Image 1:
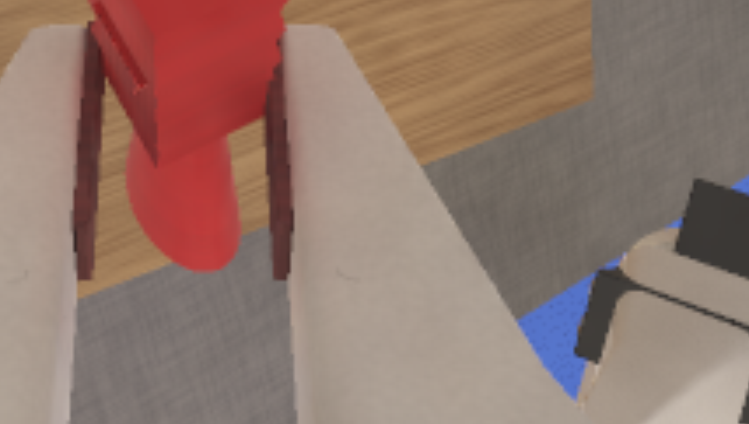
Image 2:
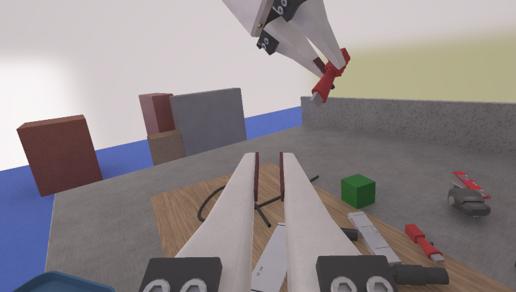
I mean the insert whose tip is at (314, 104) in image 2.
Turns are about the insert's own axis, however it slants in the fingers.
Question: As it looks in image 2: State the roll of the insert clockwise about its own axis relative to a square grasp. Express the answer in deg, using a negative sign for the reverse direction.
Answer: 28
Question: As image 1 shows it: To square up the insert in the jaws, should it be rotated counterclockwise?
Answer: No
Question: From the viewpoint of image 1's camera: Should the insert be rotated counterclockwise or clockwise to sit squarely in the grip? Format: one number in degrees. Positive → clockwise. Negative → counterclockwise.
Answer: 28
